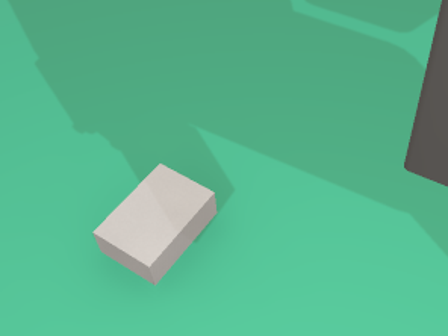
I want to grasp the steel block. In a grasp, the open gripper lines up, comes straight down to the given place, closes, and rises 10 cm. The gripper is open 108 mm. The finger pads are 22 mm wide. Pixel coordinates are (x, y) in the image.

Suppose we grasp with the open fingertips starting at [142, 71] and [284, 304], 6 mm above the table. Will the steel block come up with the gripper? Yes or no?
No
